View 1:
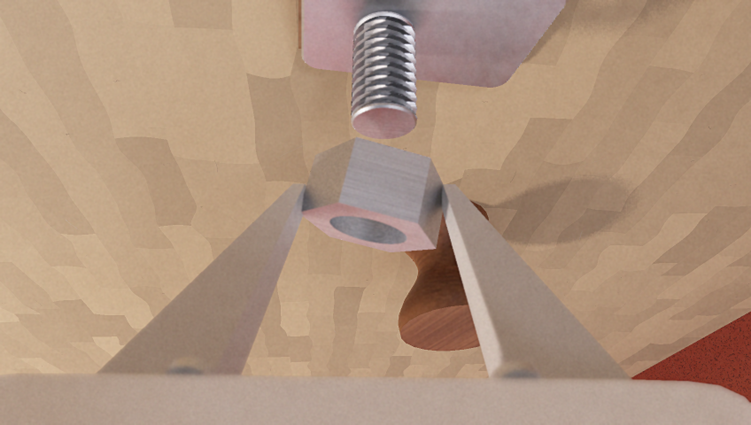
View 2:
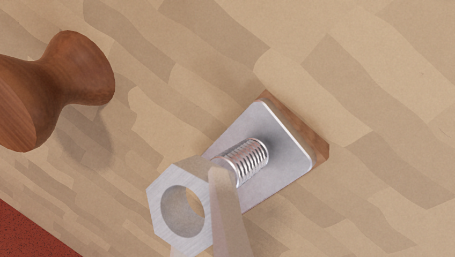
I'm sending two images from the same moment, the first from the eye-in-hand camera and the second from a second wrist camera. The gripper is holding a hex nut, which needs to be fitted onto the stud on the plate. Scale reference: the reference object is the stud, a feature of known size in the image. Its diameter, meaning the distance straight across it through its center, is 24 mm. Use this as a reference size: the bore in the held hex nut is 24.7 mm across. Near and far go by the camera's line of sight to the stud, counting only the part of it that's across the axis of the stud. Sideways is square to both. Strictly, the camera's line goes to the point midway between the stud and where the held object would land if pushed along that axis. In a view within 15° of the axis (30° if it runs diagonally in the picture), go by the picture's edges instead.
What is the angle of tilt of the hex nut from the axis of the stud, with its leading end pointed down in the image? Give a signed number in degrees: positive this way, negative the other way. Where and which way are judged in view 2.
2
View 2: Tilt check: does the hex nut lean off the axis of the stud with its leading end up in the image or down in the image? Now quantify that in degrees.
2 deg down
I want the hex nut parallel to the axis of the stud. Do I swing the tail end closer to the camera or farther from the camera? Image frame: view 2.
farther
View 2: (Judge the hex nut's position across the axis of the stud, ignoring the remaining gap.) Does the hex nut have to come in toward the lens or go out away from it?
out
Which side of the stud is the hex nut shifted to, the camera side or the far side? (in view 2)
The camera side, 2 mm.
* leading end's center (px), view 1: (382, 172)
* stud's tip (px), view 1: (383, 124)
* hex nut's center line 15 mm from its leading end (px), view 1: (371, 214)
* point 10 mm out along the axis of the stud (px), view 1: (383, 150)
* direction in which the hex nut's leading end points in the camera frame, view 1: [0.22, -0.92, 0.32]
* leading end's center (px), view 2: (205, 195)
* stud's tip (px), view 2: (221, 175)
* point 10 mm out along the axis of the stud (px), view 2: (211, 182)
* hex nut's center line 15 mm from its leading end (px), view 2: (188, 207)
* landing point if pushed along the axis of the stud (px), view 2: (227, 180)
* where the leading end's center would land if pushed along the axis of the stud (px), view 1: (382, 118)
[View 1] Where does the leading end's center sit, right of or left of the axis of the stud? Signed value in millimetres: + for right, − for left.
-1
